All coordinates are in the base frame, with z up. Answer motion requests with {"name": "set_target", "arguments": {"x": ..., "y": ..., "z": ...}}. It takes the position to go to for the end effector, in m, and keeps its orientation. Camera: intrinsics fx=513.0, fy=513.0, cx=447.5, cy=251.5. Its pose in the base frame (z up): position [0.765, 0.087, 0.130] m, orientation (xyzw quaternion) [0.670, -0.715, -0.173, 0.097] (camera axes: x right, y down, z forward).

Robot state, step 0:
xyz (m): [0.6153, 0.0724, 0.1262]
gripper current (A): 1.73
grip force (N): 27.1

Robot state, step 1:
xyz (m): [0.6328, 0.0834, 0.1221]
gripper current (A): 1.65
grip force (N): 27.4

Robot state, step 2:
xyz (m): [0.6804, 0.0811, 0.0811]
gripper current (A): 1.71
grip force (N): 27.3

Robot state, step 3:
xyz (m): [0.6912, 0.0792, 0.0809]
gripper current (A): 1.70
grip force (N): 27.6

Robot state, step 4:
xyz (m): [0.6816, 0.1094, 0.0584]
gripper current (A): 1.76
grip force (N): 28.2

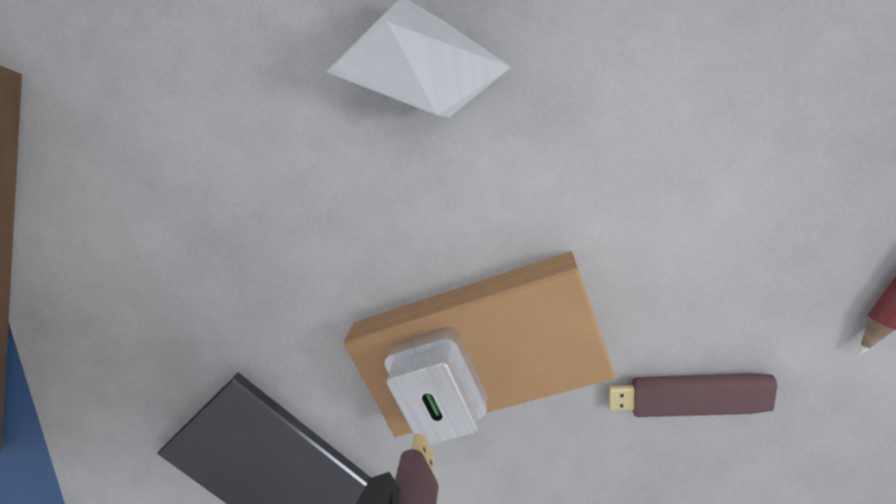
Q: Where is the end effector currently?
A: [0.6816, 0.1094, 0.0584]
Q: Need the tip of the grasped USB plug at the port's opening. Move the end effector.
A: {"name": "set_target", "arguments": {"x": 0.6815, "y": 0.1093, "z": 0.0449}}
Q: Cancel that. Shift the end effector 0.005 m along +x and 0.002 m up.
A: {"name": "set_target", "arguments": {"x": 0.6866, "y": 0.1094, "z": 0.0604}}
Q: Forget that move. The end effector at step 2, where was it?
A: [0.6804, 0.0811, 0.0811]
